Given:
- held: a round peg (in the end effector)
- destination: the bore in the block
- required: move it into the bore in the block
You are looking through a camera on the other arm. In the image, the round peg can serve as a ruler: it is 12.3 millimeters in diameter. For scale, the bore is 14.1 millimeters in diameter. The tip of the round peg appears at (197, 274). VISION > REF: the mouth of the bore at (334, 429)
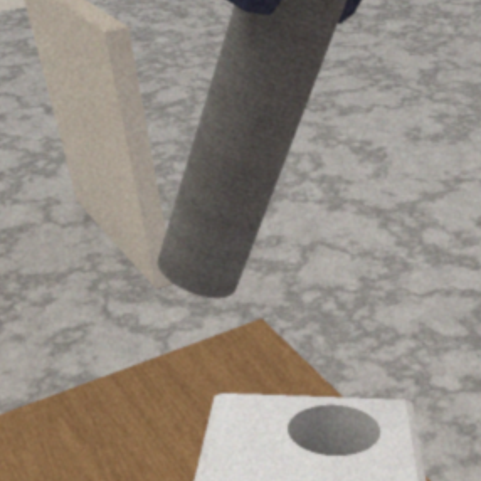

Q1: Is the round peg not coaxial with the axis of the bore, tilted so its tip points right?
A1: No
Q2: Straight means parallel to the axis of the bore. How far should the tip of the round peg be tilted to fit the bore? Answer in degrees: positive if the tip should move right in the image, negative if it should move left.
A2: +20.4°
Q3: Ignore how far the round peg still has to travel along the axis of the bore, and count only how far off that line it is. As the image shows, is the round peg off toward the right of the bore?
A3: No
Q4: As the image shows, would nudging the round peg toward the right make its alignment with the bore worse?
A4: No
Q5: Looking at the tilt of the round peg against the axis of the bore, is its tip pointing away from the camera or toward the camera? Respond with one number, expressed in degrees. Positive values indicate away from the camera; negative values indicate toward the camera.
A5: 5.7
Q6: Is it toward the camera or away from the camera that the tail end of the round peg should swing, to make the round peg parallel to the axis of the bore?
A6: Away
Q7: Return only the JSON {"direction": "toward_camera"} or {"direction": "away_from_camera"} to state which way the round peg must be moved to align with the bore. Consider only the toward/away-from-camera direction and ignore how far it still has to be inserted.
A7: {"direction": "toward_camera"}
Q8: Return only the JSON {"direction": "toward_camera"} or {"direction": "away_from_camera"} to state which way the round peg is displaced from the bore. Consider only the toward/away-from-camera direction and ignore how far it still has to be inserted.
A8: {"direction": "away_from_camera"}
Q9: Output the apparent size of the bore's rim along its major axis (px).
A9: 93 px
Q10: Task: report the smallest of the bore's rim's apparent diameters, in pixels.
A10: 51 px
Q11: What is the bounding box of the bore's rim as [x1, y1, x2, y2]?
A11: [287, 404, 380, 455]
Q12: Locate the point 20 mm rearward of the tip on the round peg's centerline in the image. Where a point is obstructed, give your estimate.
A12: (240, 147)
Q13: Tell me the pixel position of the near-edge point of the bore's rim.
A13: (337, 456)
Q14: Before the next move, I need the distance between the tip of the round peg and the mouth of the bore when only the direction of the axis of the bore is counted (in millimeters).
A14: 19 mm
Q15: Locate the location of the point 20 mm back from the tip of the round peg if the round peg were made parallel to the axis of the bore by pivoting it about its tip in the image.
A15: (188, 132)
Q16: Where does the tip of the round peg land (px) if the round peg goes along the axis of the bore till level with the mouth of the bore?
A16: (204, 381)
